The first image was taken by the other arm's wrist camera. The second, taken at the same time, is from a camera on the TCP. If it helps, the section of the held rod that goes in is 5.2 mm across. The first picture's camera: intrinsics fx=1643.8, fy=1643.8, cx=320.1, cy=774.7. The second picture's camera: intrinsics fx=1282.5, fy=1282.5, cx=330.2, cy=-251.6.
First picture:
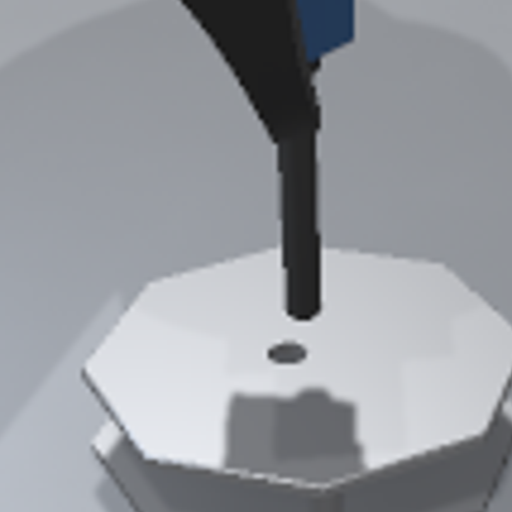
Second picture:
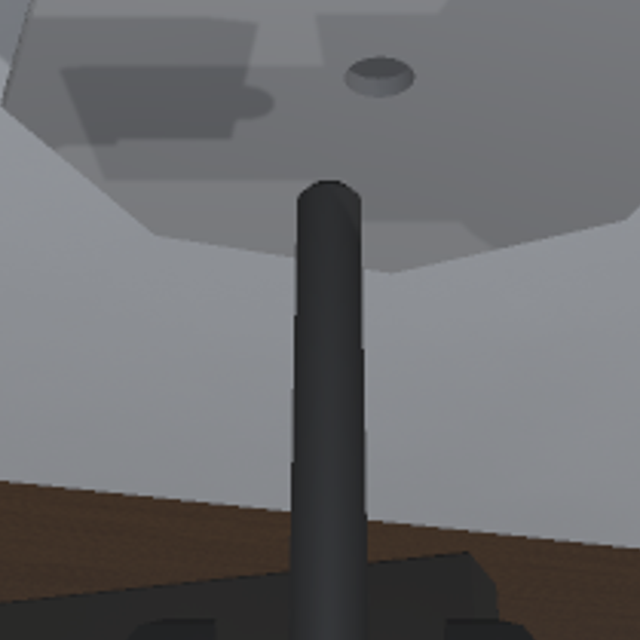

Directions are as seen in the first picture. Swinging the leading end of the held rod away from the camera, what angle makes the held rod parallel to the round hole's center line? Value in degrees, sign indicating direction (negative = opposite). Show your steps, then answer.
Leading end at [304, 314]
20 mm back along its center line: [298, 183]
If it were straight, that would be at [298, 183]
The difference has a component of 0.0 px away from the camera
At about 3.46 px/mm, that's 0.0 / 3.46 = 0.0 mm
Its tail end leans asin(0.0 / 20) = 0° that way
=> 0

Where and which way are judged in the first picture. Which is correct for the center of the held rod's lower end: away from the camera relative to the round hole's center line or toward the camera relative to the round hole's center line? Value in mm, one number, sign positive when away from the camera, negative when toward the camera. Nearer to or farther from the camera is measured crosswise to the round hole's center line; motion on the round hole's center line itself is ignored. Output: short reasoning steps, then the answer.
The first picture: leading end at [304, 314], round hole at [287, 353]
The second picture: leading end at [329, 191], round hole at [379, 77]
Let g be the gap along the axis, d the offset away from the first picture's camera, and s the offset to the right in the first picture
s ≈ 2.7 mm
In the first picture it looks 5.4 mm out along the axis: 0.85 g + 0.53 d = 5.4
In the second picture it looks -4.5 mm across the axis (right is positive): 1.0 d - 0.01 s = -4.5
Solving: g = 9.1 mm, d = -4.5 mm
=> -4.5
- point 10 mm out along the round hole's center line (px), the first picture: [284, 293]
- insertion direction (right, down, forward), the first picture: [0.03, 0.69, 0.72]
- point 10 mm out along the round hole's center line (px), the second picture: [382, 183]
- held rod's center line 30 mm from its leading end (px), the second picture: [328, 614]
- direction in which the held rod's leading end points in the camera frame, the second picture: [0.00, -0.67, 0.74]
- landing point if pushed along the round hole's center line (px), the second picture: [329, 96]
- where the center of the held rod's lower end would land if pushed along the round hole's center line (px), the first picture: [306, 368]
